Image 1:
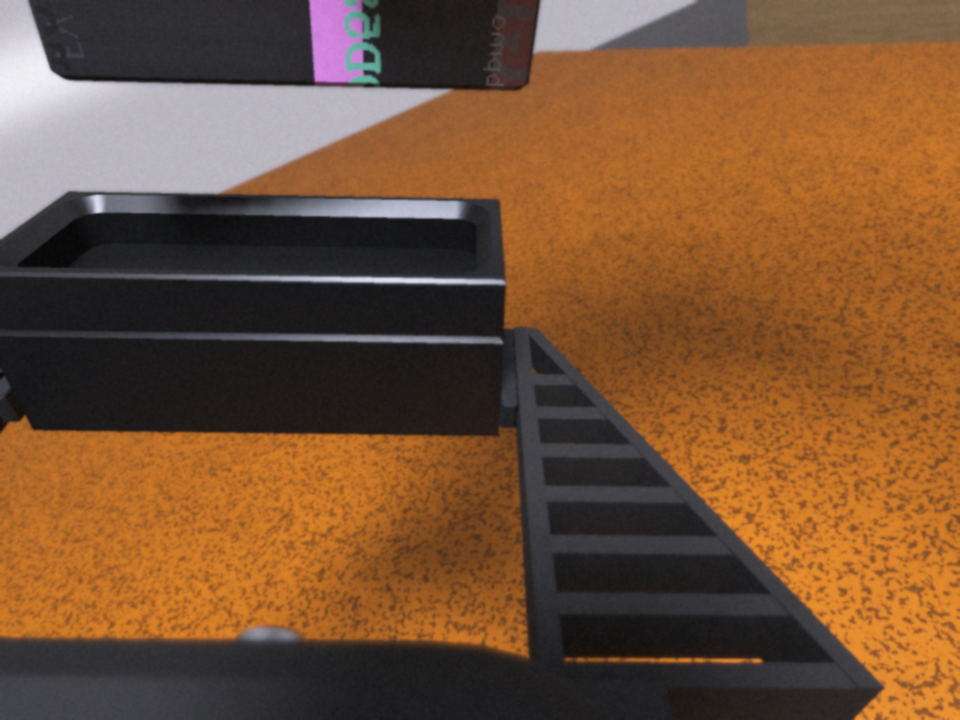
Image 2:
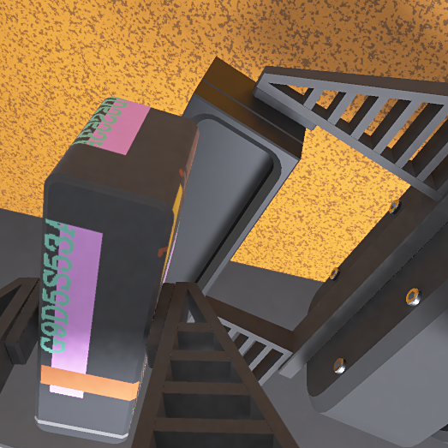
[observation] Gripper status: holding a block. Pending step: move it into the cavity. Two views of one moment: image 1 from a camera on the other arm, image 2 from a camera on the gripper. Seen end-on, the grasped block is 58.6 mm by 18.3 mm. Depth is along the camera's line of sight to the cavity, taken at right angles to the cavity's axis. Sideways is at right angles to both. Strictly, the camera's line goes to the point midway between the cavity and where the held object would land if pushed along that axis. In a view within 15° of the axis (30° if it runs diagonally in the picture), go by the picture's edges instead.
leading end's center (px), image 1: (308, 66)
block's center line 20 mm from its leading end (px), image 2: (110, 292)
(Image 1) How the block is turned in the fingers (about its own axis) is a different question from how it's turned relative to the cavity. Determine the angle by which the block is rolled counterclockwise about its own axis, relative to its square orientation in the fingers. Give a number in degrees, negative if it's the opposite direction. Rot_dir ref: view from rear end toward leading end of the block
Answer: -15
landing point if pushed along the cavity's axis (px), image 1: (326, 201)
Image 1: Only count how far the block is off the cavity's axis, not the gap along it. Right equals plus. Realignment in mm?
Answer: -10 mm
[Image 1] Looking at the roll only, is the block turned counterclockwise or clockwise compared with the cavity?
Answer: counterclockwise
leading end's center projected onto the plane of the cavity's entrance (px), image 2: (156, 192)
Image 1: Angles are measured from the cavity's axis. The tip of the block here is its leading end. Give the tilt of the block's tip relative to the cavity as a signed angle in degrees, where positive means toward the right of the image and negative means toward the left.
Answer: -3°
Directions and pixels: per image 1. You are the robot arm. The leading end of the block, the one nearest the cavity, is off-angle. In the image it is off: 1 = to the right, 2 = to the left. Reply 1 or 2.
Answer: 2
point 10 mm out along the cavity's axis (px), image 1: (246, 158)
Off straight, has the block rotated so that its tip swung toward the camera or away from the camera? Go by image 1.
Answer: Away from the camera
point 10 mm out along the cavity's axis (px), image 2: (175, 257)
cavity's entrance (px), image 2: (184, 234)
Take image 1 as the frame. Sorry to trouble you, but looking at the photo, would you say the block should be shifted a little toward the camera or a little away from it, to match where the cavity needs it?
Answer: toward
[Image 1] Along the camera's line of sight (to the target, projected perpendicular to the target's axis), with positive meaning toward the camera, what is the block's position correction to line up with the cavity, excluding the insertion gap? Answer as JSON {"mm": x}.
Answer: {"mm": 8}
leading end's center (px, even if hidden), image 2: (132, 236)
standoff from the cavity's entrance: 19 mm
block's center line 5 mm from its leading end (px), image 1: (306, 26)
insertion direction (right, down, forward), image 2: [0.11, -0.66, 0.75]
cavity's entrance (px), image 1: (260, 230)
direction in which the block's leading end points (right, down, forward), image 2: [0.01, -0.64, 0.77]
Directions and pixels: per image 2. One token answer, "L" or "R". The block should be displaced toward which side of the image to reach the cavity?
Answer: R
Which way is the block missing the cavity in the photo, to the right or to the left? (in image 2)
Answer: It's missing it to the left.
